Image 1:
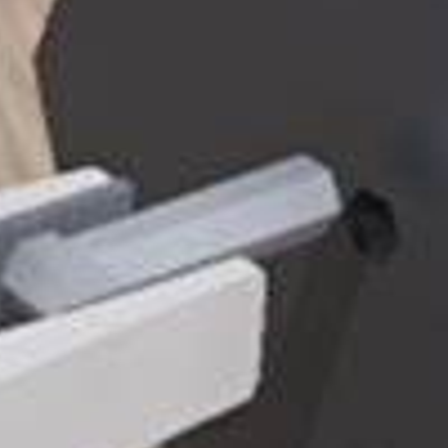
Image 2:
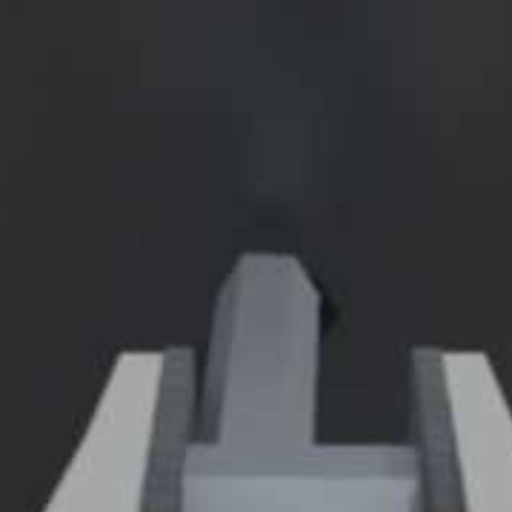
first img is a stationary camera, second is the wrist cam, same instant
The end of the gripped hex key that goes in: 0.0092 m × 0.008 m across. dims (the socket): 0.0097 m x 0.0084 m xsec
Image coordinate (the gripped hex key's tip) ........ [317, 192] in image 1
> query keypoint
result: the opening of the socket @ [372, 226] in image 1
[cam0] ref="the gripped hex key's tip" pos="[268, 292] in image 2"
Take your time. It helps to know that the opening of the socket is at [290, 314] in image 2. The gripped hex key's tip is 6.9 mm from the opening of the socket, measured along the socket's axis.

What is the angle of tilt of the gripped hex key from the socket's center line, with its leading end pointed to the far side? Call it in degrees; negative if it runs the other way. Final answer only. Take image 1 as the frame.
-1
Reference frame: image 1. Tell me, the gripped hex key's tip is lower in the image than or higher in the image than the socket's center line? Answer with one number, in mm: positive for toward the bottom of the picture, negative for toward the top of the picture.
-5.6
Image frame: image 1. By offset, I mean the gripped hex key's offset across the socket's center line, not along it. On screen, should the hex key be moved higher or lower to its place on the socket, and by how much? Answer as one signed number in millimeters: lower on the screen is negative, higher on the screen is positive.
-5.6 mm
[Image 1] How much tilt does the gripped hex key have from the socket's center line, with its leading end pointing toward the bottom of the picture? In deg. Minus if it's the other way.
0
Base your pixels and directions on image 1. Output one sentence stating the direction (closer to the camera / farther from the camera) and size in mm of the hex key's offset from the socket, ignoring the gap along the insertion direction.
The hex key is 1.8 mm closer to the camera.
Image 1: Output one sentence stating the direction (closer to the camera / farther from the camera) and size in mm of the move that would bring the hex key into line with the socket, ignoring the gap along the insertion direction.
Move it 1.8 mm farther from the camera.
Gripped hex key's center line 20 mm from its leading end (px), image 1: [176, 244]
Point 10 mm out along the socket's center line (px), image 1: [304, 250]
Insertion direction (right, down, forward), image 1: [0.85, -0.34, 0.42]
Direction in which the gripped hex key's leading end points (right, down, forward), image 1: [0.85, -0.34, 0.39]
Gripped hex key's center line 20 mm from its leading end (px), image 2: [258, 399]
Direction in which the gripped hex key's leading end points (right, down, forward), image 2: [0.03, -0.49, 0.87]
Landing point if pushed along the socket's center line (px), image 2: [270, 261]
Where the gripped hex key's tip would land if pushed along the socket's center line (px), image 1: [364, 176]
